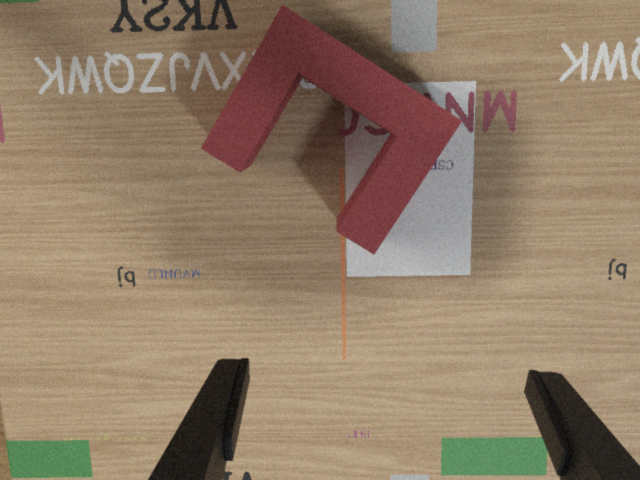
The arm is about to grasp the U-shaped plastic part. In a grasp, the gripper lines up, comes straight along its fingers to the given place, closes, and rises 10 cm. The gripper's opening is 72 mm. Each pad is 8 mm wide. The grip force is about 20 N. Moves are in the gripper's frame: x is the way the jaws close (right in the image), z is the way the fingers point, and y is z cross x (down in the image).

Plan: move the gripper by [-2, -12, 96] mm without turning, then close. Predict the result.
It's held firmly, and lifts cleanly.
